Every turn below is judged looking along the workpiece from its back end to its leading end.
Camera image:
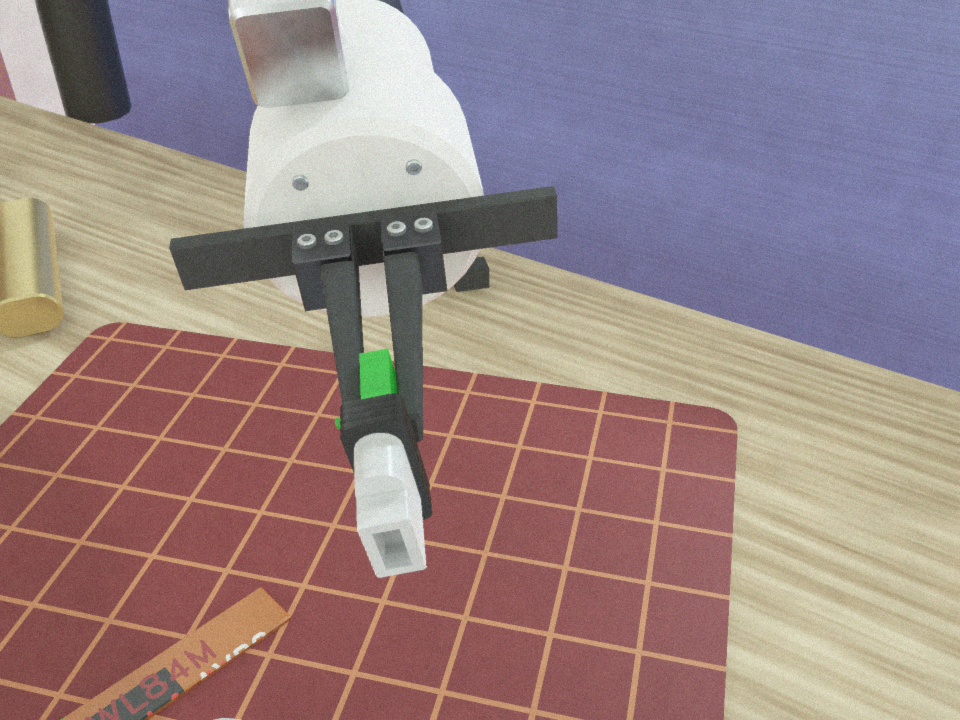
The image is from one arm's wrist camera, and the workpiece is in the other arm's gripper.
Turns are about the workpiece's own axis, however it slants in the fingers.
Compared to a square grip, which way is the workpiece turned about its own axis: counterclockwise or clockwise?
clockwise
